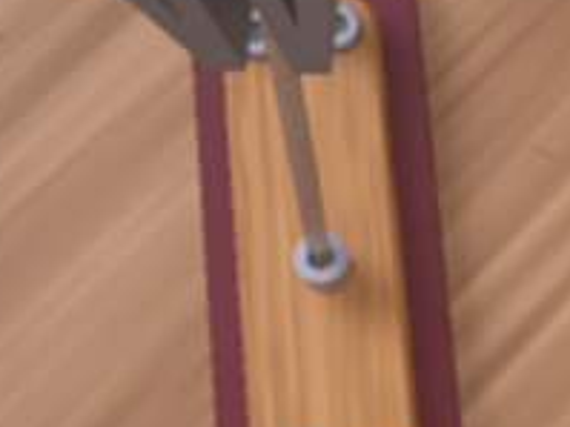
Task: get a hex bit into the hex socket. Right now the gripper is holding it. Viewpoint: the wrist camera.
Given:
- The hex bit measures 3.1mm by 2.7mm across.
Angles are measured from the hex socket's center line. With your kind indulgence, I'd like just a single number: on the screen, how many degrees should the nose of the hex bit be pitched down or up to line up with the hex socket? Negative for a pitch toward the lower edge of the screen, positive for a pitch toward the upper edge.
+14.7°
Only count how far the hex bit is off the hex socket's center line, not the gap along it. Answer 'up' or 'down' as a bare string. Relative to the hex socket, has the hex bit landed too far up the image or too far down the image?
up
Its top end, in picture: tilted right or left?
right
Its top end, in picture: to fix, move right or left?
left
